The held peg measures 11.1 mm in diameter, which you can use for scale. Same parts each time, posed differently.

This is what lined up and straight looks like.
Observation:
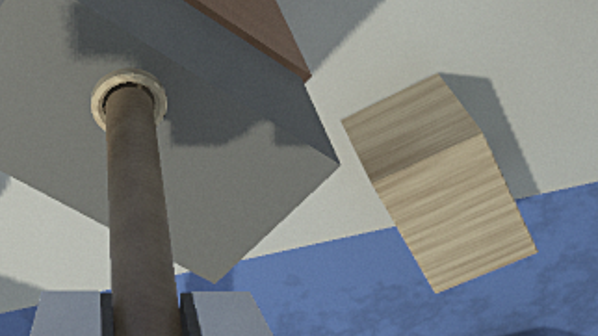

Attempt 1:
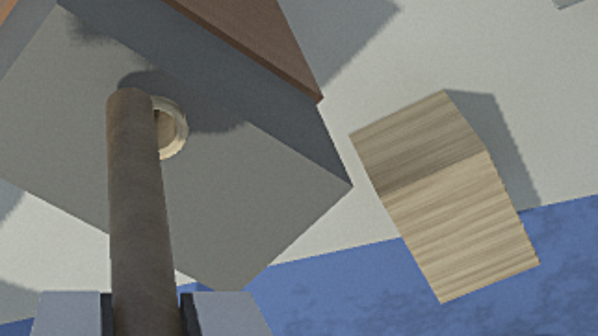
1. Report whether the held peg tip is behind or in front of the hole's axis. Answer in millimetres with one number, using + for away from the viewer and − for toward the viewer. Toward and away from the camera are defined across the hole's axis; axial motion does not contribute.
-10.7

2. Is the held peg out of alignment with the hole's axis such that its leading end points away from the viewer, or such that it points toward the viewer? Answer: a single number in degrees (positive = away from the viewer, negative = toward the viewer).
0

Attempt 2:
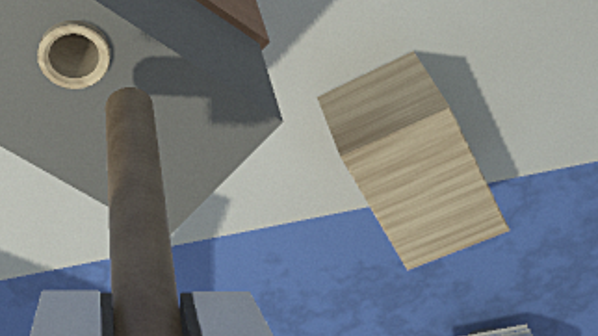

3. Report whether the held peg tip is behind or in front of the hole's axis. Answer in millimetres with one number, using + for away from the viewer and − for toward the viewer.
5.5

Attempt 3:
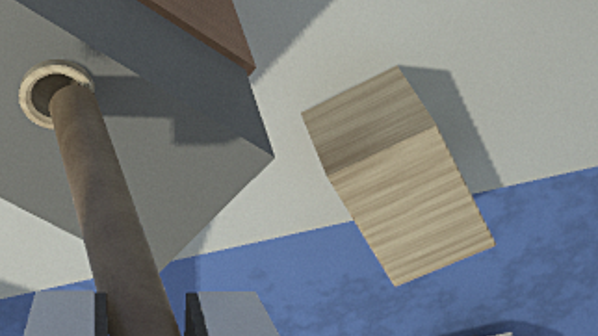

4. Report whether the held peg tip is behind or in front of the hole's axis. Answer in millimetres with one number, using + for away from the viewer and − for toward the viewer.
0.8

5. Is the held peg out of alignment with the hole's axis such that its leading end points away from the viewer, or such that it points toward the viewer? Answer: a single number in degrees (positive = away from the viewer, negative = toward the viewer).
0

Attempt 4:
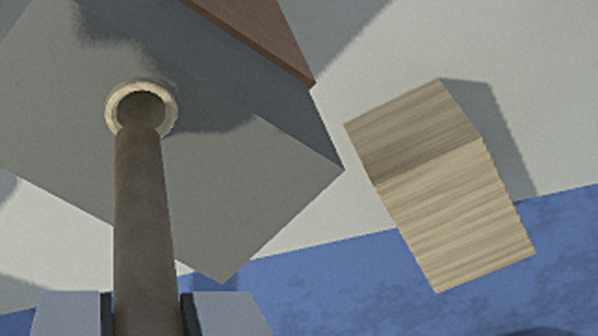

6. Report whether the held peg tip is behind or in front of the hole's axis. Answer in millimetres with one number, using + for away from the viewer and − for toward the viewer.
4.5

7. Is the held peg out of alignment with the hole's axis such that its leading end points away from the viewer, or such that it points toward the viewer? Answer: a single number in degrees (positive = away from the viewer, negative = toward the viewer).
9

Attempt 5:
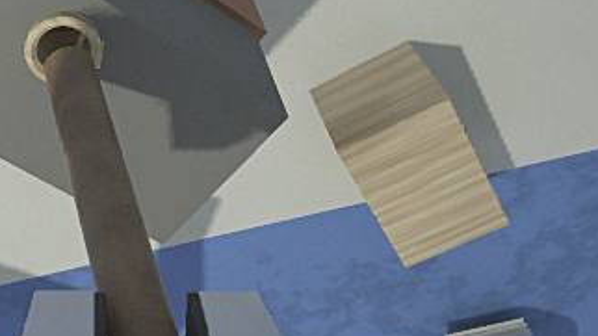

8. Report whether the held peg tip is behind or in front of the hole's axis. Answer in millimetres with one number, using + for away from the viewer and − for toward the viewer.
1.0

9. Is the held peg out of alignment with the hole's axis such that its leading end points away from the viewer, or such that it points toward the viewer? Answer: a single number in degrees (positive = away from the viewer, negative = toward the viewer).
-12

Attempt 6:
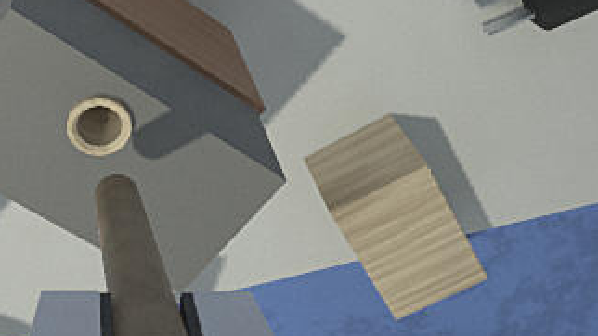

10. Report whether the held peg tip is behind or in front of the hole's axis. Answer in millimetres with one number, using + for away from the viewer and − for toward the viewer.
6.2

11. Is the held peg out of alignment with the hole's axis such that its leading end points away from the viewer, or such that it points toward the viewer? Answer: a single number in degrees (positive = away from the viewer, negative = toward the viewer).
17

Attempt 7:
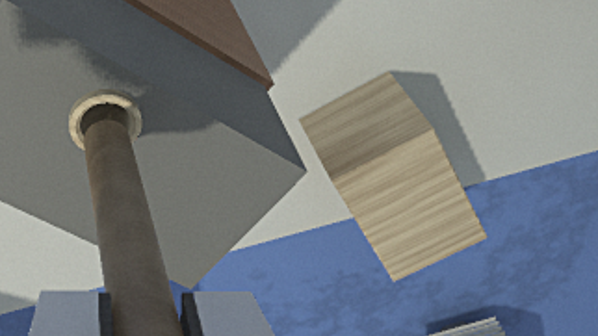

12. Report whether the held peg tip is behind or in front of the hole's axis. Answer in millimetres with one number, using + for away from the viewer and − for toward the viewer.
2.0

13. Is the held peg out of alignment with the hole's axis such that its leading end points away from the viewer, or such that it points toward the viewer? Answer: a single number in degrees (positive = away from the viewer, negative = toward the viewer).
9
